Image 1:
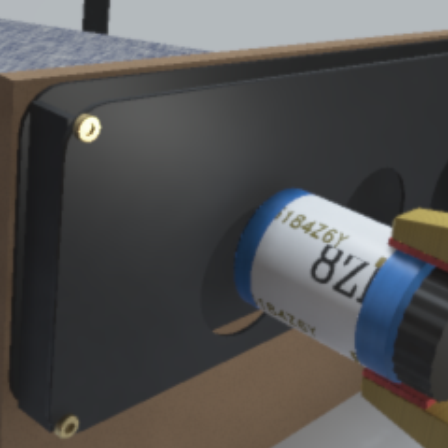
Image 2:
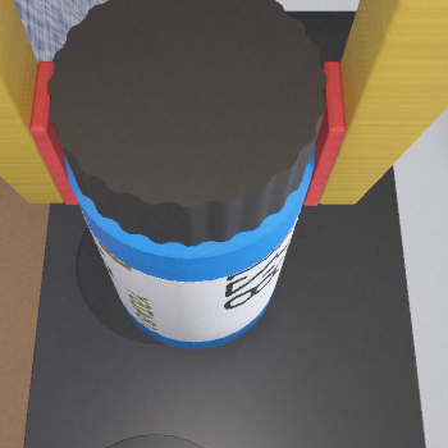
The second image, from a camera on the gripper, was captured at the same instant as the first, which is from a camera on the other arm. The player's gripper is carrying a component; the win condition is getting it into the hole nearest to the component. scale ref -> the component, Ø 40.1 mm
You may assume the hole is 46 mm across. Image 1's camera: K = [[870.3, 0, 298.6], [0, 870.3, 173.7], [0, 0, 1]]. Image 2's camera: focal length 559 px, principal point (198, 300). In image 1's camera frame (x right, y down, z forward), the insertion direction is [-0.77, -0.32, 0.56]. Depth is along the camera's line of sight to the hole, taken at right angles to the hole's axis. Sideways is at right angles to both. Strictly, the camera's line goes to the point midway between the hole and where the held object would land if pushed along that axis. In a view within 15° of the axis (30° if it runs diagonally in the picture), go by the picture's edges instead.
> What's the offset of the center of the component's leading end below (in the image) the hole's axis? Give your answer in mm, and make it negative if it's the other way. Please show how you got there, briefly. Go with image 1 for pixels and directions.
Leading end at (272, 244), hole at (251, 270)
Gap along the axis ≈ 2.8 mm
Pushed straight in, it lands at (266, 241)
Its miss has a component of 32.3 px toward the top of the picture
Scale that way ≈ 3.11 px/mm
Offset = 32.3 / 3.11 = 10.4 mm
Answer: -10.4
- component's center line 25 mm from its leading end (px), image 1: (333, 274)
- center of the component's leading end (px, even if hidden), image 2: (195, 275)
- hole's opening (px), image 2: (162, 260)
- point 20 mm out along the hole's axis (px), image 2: (156, 227)
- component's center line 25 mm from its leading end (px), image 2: (193, 232)
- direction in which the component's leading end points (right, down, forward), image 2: [0.01, 0.32, 0.95]
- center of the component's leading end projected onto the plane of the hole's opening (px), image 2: (196, 279)
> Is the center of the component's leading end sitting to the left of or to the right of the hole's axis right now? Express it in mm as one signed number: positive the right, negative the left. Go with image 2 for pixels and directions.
8.2
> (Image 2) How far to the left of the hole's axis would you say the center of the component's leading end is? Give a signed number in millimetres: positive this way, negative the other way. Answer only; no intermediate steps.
-8.2
